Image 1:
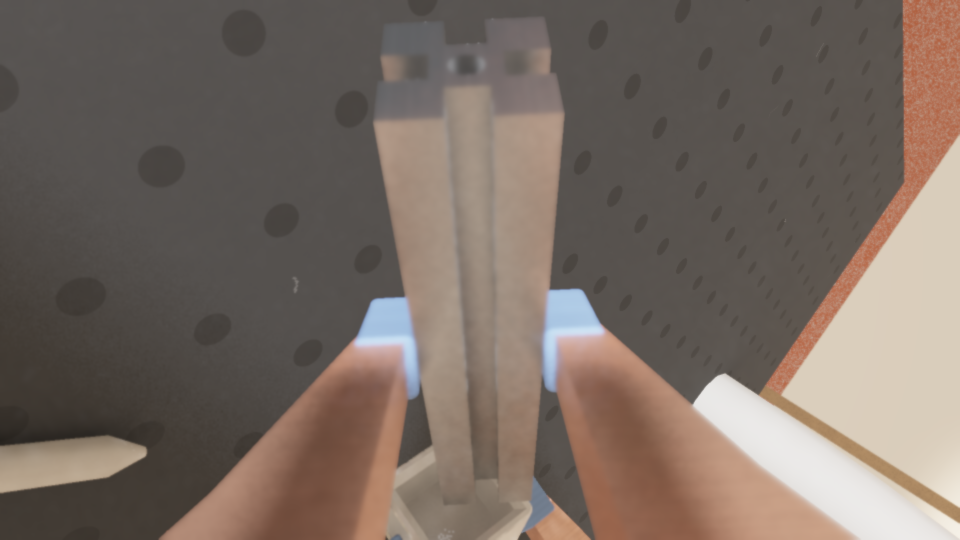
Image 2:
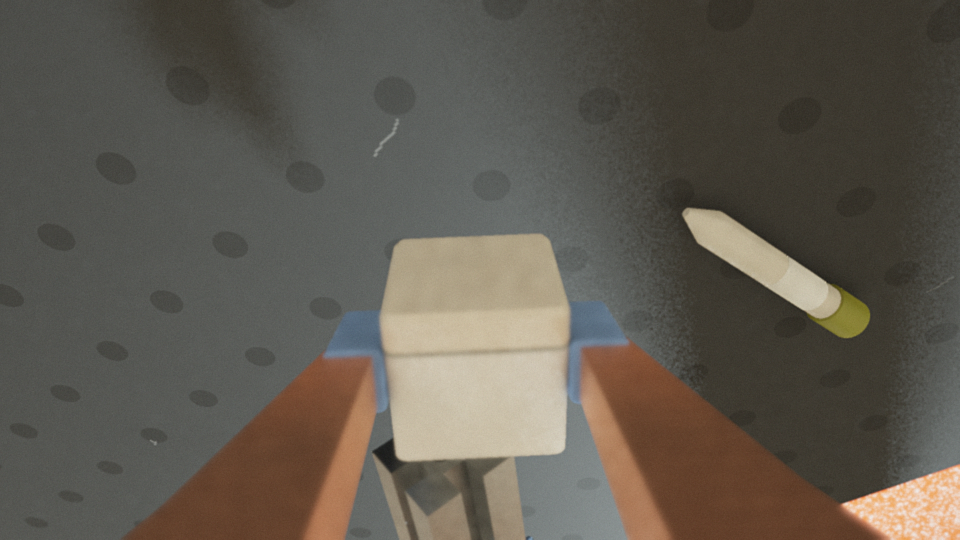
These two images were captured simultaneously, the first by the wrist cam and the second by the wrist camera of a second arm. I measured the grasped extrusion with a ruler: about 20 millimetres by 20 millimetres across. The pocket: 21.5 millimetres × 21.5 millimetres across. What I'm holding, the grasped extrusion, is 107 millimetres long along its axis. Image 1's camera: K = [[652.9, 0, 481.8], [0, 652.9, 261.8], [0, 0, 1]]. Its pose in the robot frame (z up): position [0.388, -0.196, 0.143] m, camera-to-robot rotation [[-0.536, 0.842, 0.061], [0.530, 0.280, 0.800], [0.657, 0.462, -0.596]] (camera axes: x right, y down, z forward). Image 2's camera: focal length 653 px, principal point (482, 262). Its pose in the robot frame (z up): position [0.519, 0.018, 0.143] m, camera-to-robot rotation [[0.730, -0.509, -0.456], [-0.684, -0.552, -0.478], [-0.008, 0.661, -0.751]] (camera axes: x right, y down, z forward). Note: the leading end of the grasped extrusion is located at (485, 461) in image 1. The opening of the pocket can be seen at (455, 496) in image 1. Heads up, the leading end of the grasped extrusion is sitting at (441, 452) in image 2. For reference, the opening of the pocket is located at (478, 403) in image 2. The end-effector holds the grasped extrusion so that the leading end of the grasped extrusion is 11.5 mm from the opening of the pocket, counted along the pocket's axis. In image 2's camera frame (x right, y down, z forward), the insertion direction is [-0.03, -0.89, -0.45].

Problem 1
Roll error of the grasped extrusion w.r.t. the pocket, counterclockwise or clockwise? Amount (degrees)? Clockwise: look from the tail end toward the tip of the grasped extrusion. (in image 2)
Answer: clockwise, 36°

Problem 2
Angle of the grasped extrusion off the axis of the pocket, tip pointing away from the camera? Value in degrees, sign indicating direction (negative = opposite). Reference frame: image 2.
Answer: -6

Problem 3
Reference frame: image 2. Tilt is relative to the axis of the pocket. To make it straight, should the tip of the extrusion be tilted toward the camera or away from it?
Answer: The tip should be tilted 6° away from the camera.

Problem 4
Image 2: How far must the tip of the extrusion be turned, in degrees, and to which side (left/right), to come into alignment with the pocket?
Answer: 5 degrees, right

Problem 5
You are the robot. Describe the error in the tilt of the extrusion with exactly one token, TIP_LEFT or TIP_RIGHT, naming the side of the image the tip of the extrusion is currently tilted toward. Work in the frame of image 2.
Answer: TIP_LEFT

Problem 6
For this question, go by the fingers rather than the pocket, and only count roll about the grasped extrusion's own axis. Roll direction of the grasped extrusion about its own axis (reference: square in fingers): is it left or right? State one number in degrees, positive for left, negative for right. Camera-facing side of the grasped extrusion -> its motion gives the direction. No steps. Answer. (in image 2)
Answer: 0
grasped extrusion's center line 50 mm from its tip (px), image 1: (479, 343)
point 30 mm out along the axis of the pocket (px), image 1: (467, 446)
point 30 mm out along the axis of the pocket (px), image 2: (483, 518)
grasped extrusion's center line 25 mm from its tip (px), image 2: (459, 530)
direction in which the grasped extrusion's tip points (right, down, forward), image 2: [-0.12, -0.83, -0.55]
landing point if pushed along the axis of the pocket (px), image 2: (437, 406)
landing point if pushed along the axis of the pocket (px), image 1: (479, 479)
